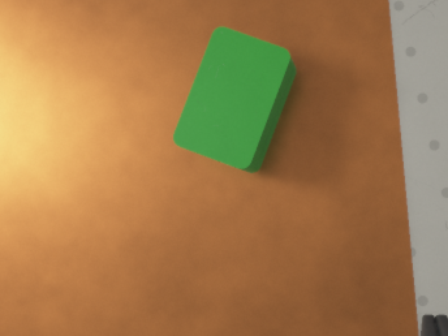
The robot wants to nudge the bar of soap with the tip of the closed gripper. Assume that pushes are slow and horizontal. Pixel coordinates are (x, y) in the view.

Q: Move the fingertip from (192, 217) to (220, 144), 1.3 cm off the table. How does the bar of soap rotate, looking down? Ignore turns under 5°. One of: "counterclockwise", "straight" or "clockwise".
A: straight
